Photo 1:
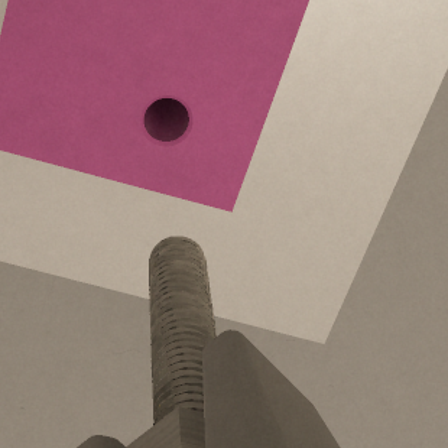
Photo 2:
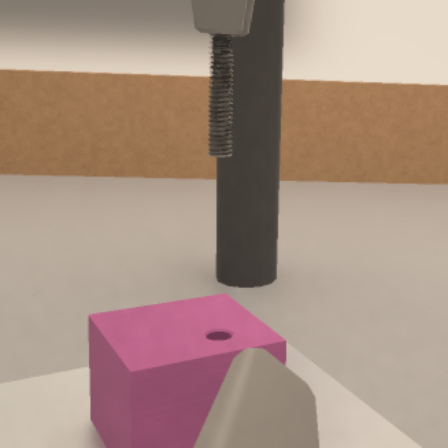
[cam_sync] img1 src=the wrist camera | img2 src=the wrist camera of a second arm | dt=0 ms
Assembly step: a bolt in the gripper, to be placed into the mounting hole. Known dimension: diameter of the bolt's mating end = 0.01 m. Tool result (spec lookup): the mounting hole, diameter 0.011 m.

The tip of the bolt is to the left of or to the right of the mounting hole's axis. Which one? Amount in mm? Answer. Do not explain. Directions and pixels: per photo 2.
0 mm
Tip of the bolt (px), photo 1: (177, 260)
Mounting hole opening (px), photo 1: (166, 121)
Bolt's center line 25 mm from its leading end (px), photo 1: (183, 333)
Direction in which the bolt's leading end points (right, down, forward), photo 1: [0.03, -0.48, 0.88]
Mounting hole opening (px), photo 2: (218, 334)
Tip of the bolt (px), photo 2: (219, 155)
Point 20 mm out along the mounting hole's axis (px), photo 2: (219, 289)
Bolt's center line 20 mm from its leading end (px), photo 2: (220, 106)
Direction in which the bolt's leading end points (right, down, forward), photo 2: [-0.04, 0.98, 0.20]
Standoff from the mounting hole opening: 77 mm
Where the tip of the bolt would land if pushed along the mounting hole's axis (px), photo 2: (217, 334)
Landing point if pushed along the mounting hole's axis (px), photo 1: (165, 120)
